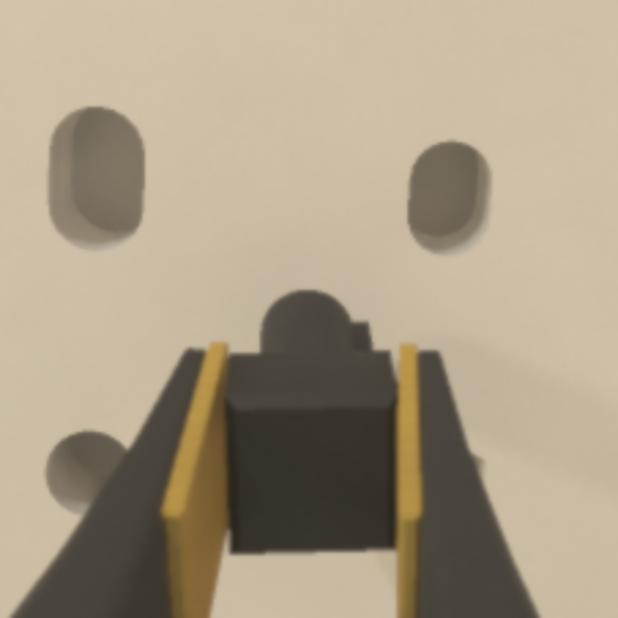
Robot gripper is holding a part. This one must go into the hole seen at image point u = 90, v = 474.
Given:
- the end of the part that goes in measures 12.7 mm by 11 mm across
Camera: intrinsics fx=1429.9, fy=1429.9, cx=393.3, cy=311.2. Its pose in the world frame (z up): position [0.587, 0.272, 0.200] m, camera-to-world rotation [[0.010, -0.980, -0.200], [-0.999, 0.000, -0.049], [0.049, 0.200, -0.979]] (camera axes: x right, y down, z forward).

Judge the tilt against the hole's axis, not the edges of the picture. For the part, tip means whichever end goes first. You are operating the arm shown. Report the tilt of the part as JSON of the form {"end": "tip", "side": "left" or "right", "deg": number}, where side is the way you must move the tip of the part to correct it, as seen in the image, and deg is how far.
{"end": "tip", "side": "right", "deg": 3}
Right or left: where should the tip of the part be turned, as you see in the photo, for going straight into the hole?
right
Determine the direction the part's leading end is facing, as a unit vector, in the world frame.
[0.09, 0.02, -1.00]
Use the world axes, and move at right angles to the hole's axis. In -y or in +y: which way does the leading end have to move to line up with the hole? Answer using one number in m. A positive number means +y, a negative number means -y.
0.027
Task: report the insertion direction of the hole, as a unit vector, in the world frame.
[0.00, 0.00, -1.00]
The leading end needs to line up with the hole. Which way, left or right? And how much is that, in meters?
0.019 m left
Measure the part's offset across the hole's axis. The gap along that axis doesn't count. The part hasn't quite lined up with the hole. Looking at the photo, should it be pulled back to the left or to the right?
It should be pulled back to the left.
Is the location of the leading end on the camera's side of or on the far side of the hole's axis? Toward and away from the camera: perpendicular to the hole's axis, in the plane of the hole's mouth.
Camera's side
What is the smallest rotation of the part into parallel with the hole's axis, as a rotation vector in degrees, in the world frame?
[-1, 5, 0]
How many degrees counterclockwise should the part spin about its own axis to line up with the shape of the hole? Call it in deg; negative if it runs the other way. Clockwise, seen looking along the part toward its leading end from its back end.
-4
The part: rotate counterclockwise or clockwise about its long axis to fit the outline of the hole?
Clockwise
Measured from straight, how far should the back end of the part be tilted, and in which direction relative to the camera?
4°, toward the camera
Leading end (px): (307, 332)
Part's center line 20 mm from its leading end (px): (309, 389)
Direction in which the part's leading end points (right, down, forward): [-0.07, -0.28, 0.96]
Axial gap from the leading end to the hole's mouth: 0.007 m
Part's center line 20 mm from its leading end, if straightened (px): (304, 373)
